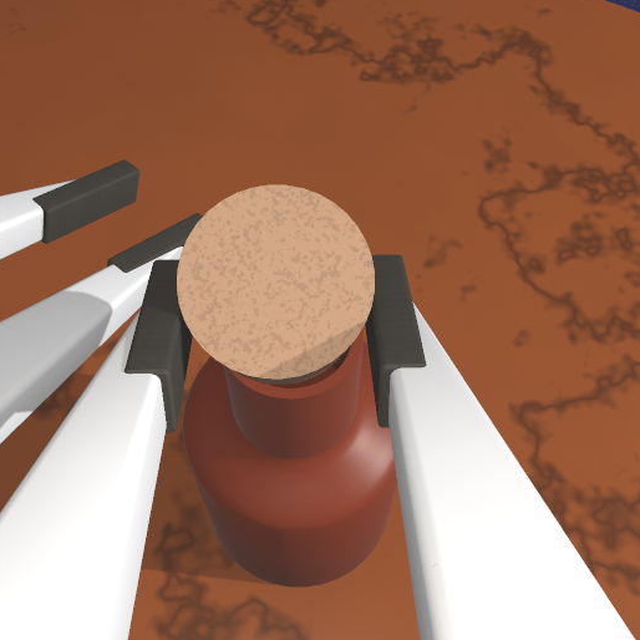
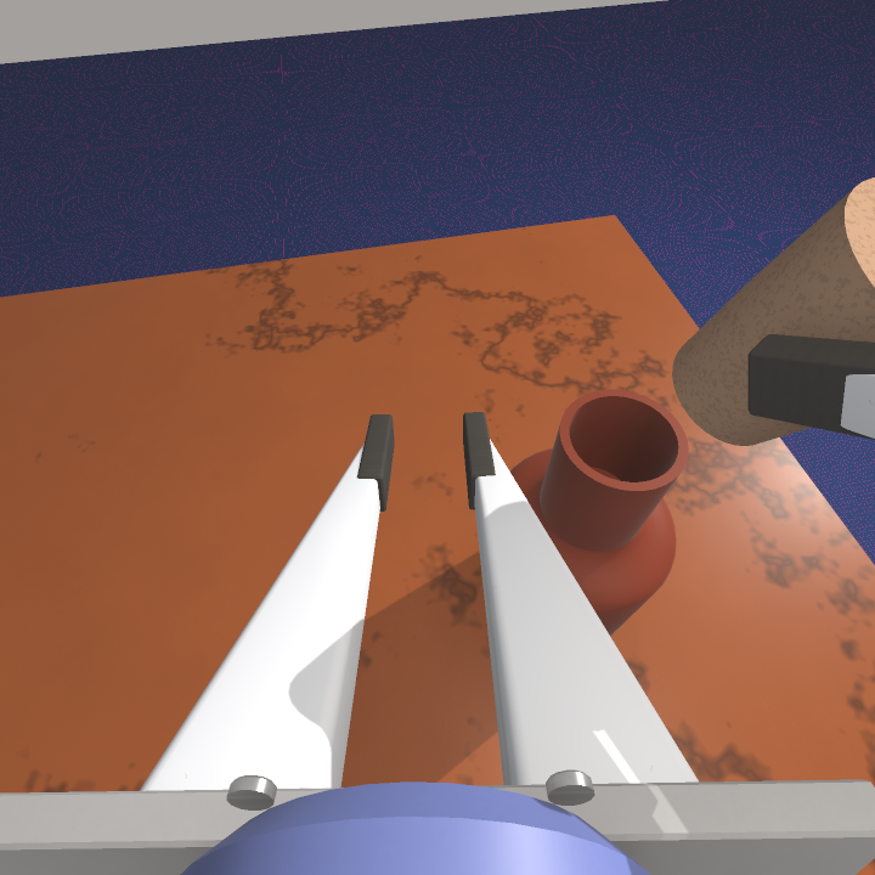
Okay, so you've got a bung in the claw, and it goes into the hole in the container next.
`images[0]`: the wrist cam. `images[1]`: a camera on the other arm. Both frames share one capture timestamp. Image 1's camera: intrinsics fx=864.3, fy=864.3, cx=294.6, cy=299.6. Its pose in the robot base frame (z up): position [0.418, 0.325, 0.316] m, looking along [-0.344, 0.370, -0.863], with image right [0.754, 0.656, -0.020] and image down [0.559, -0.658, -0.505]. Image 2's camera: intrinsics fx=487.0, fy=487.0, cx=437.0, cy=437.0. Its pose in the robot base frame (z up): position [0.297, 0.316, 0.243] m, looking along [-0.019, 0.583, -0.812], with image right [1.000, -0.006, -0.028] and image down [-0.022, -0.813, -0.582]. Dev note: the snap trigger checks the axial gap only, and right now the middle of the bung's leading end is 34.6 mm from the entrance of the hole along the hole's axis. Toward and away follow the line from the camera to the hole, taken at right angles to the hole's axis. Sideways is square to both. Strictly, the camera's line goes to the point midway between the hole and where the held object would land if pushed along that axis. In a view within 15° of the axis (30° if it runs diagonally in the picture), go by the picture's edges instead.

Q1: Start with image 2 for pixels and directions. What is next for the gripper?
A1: Tilt the bung's tail end 19° to the left and 4° further from the camera, pivoting on its leading end. Shift the bung 15.2 mm to the left and 4.3 mm further from the camera. Then slide it straight in.
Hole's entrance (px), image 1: (291, 332)
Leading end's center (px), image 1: (282, 320)
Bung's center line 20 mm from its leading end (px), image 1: (279, 302)
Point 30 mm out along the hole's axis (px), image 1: (287, 266)
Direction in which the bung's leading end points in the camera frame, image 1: [0.01, 0.18, 0.98]
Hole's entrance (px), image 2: (622, 436)
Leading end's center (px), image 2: (727, 388)
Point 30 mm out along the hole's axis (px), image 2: (658, 362)
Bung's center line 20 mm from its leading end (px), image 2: (811, 339)
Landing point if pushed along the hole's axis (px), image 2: (669, 473)
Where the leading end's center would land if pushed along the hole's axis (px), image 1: (287, 390)
